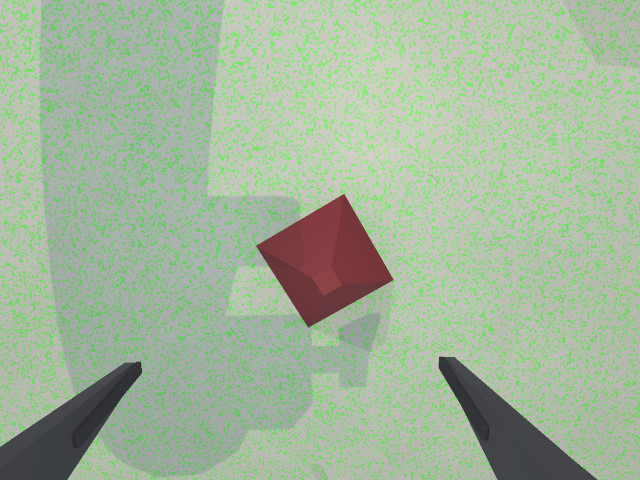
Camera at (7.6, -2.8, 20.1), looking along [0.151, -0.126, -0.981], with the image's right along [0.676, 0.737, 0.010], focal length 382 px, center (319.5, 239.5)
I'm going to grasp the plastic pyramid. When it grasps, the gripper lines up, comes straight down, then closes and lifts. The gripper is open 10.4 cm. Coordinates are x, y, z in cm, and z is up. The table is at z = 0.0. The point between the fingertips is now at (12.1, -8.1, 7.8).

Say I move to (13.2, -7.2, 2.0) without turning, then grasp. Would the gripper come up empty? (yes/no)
yes
